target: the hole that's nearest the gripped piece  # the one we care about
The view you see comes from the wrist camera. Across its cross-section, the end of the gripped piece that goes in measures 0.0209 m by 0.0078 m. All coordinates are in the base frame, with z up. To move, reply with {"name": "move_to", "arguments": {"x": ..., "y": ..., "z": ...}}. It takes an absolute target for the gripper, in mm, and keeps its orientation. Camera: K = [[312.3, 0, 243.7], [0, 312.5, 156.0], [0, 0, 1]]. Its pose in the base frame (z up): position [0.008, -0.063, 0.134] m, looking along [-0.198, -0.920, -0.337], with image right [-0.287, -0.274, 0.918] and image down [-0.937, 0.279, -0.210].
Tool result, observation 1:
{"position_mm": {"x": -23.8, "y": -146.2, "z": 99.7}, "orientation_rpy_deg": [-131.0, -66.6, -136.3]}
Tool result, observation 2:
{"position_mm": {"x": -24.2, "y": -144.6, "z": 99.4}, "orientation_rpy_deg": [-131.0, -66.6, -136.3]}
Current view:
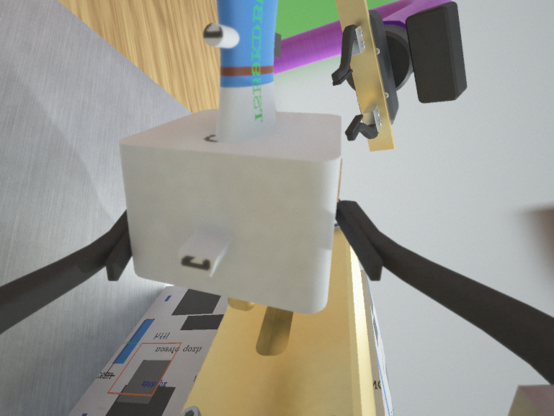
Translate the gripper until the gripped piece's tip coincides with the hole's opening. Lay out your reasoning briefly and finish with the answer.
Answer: Now at {"x": -24.2, "y": -144.6, "z": 99.4}
Move by {"x": -20.3, "y": -6.4, "z": 1.8}
x: -24.2 - 20.3 = -44.5
y: -144.6 - 6.4 = -151.0
z: 99.4 + 1.8 = 101.2
So: {"name": "move_to", "arguments": {"x": -44.5, "y": -151.0, "z": 101.2}}
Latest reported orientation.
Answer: [-131.0, -66.6, -136.3]
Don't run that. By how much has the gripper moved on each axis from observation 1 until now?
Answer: {"x": -0.4, "y": 1.6, "z": -0.3}
